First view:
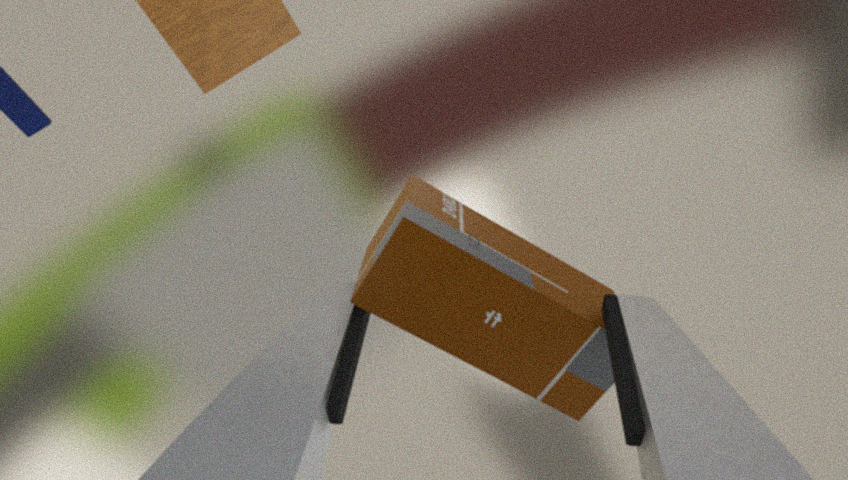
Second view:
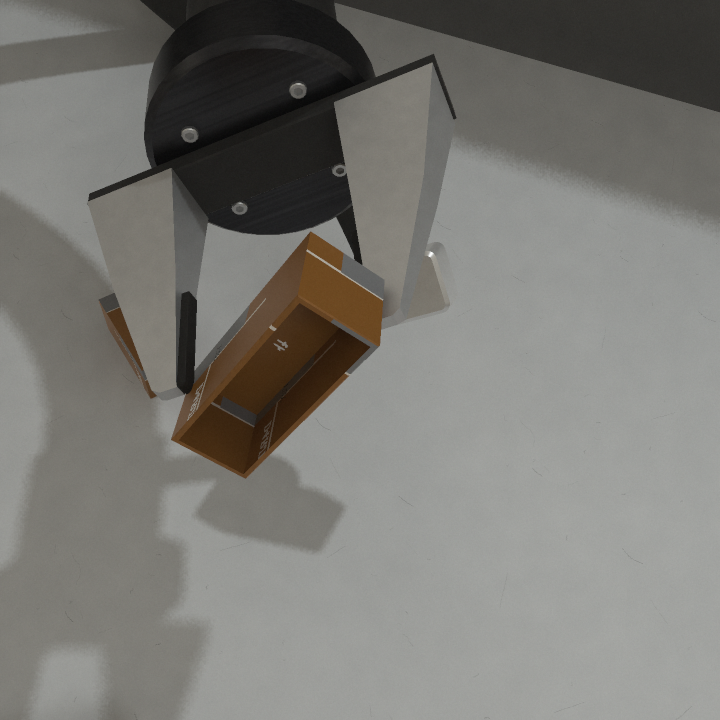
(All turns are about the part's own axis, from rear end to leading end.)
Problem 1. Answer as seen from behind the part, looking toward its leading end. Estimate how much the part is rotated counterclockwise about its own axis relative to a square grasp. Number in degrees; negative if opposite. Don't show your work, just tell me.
-31

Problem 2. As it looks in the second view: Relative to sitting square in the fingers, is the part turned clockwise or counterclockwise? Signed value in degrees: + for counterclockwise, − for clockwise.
31

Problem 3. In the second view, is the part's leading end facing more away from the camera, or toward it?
toward

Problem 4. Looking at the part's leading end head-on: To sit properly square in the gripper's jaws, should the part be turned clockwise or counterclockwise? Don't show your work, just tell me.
clockwise

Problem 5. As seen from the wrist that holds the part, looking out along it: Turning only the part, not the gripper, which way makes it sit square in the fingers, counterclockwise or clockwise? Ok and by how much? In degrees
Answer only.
31° counterclockwise
